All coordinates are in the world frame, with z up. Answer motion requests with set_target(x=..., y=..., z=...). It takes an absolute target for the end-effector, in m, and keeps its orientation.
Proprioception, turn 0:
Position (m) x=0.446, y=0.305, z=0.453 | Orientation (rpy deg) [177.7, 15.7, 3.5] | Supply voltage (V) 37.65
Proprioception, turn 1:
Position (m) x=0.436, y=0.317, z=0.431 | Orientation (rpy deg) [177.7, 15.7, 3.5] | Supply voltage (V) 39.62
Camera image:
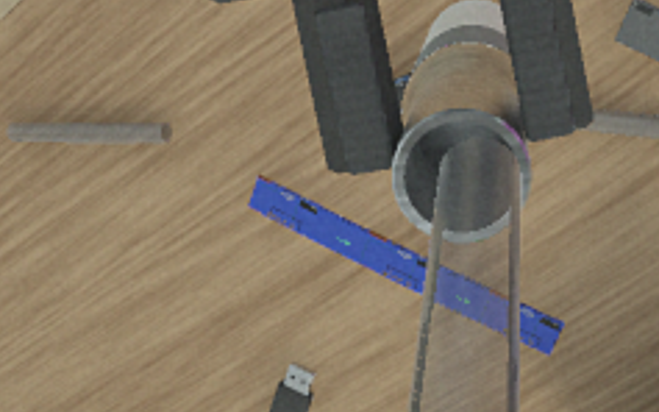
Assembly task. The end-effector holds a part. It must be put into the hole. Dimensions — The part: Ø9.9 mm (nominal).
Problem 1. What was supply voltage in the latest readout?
39.62 V
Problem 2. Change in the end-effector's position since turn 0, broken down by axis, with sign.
x=-0.010, y=0.012, z=-0.022
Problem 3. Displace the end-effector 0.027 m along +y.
set_target(x=0.436, y=0.344, z=0.431)
